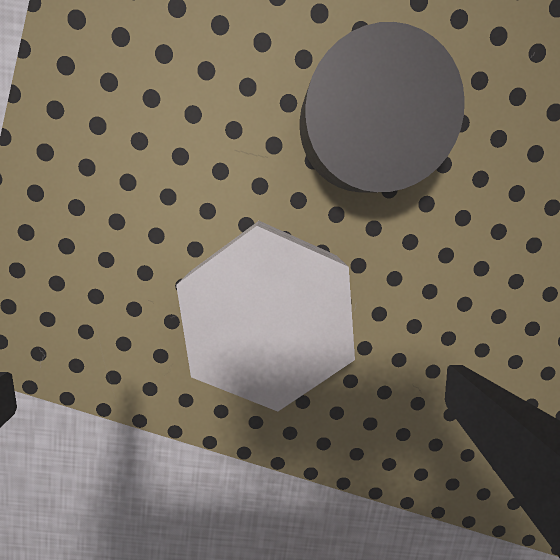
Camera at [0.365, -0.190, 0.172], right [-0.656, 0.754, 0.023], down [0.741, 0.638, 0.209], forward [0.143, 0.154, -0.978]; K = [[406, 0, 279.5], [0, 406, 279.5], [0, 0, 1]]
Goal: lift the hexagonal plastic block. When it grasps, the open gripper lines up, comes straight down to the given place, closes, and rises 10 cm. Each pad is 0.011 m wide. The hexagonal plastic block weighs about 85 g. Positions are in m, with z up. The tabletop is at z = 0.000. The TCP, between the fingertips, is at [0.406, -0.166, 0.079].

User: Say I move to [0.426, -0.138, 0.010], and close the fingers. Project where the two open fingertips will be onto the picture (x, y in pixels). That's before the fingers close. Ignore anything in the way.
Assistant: [144, 384] and [391, 380]

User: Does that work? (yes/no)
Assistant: no
